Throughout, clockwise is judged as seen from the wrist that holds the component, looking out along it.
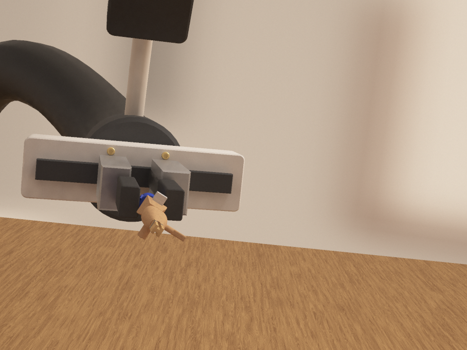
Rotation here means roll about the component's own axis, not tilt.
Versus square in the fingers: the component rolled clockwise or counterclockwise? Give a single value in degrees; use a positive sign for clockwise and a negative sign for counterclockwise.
-28
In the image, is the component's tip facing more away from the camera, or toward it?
Toward
